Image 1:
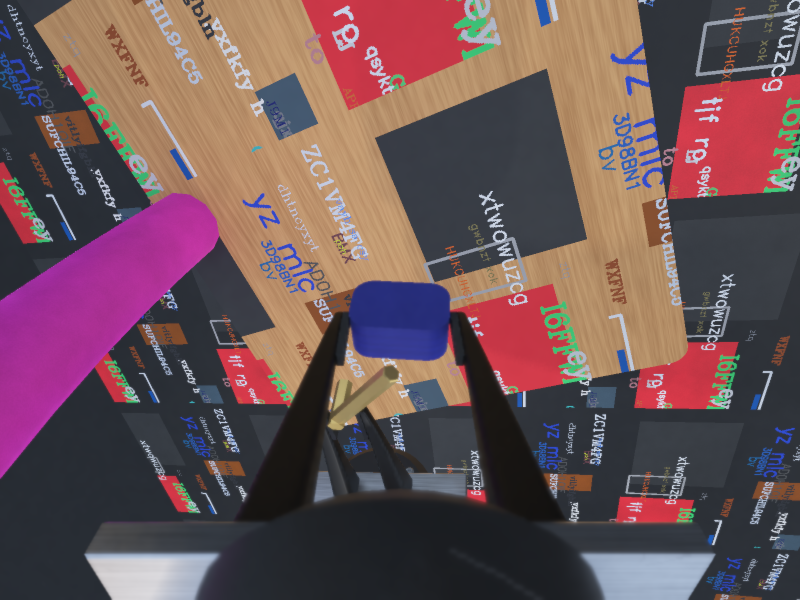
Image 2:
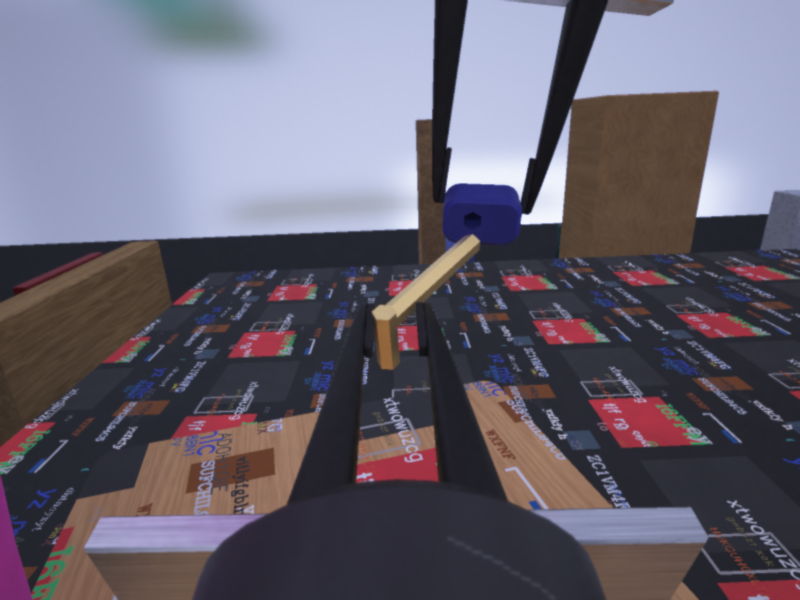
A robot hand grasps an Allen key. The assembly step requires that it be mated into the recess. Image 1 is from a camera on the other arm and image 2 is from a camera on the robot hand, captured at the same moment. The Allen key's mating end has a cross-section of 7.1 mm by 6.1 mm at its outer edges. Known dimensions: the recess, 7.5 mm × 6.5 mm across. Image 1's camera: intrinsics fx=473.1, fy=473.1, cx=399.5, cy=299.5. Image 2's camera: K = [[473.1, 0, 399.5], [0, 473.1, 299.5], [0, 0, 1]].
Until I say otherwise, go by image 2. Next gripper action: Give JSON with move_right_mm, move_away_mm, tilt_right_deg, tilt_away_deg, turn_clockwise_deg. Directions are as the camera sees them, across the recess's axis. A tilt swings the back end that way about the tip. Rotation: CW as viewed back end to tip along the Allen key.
{"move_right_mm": 0.0, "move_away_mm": 0.0, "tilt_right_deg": 31, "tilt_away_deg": -4, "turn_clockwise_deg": 0}
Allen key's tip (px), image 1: (391, 373)
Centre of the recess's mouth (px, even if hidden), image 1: (389, 340)
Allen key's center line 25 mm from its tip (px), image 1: (361, 398)
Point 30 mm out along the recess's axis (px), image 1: (392, 393)
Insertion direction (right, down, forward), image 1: [-0.02, -0.71, -0.71]
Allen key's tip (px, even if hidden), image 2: (472, 242)
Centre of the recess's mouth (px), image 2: (472, 220)
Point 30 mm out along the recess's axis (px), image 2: (473, 259)
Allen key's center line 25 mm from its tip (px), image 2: (432, 278)
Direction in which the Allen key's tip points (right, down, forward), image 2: [0.61, -0.54, 0.59]
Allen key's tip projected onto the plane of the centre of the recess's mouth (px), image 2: (472, 220)
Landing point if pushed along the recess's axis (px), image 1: (389, 340)
